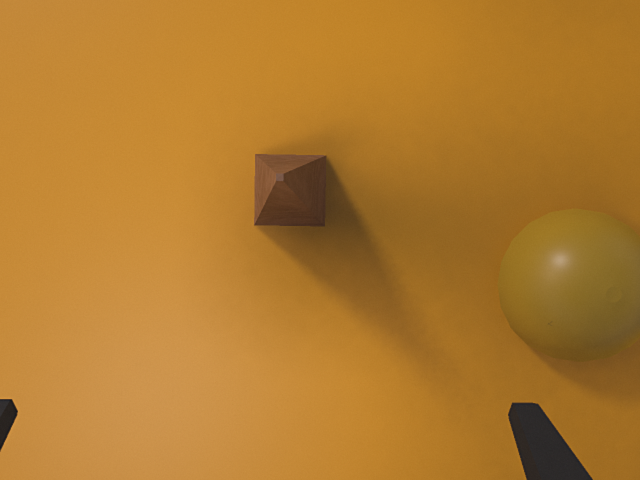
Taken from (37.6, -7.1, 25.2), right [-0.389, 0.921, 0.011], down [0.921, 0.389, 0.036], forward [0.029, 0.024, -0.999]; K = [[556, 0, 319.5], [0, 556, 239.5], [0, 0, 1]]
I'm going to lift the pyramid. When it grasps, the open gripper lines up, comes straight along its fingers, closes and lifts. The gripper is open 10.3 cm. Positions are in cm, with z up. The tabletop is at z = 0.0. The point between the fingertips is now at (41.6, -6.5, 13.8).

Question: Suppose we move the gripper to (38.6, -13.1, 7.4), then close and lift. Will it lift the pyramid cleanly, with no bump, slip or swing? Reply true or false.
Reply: false

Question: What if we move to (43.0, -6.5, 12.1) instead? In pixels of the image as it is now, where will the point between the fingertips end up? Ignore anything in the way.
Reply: (246, 438)

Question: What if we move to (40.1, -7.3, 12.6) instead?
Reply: (262, 316)

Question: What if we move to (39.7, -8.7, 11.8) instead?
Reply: (216, 275)
